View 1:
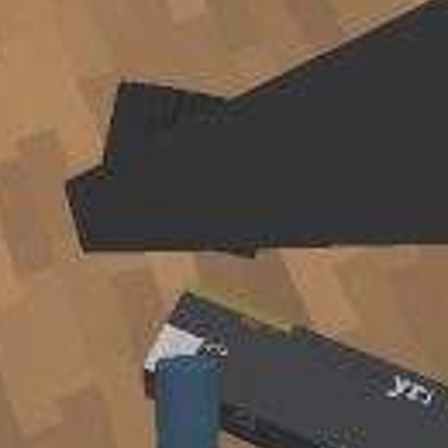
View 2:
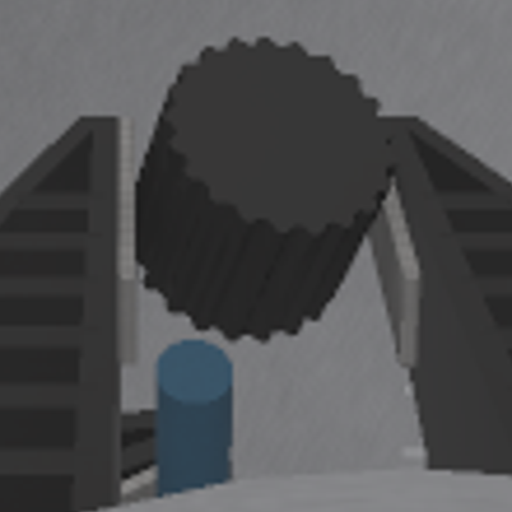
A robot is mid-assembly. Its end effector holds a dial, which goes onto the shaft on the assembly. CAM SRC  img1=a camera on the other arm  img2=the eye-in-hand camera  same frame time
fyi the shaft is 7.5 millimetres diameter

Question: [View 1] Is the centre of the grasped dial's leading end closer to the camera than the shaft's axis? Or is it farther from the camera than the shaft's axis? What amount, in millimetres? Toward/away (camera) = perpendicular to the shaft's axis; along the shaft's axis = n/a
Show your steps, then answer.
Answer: View 1: leading end at x=170, y=239, shaft at x=185, y=363
View 2: leading end at x=233, y=241, shaft at x=194, y=371
Let g be the gap along the axis, d the offset away from view 1's camera, and s the offset to the right in view 1
s ≈ -1.5 mm
In view 1 it looks 15.0 mm out along the axis: 0.97 g + 0.26 d = 15.0
In view 2 it looks 3.5 mm across the axis (right is positive): 0.92 d + 0.4 s = 3.5
Solving: g = 14.3 mm, d = 4.5 mm
=> farther, 4.5 mm
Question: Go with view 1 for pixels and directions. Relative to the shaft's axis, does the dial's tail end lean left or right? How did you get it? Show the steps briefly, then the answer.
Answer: Leading end at x=170, y=239
10 mm back along its center line: x=188, y=159
If it were straight, that would be at x=169, y=158
The difference has a component of 19.2 px right
At about 8.27 px/mm, that's 19.2 / 8.27 = 2.3 mm
Its tail end leans asin(2.3 / 10) = 13° that way, so its leading end points left
=> right
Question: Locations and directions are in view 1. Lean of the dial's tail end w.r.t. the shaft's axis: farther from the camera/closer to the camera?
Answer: farther
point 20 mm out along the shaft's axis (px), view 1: x=182, y=198
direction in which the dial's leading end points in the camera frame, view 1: [-0.21, 0.98, 0.02]
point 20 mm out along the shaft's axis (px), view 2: x=195, y=222
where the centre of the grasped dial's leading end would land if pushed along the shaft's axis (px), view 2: x=230, y=345
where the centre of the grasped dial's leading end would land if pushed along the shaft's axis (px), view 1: x=173, y=353
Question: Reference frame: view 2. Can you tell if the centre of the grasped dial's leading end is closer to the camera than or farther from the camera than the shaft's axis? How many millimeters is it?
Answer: farther, 3.3 mm
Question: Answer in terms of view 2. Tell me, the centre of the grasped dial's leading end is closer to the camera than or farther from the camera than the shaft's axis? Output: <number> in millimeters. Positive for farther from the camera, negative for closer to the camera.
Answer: 3.3
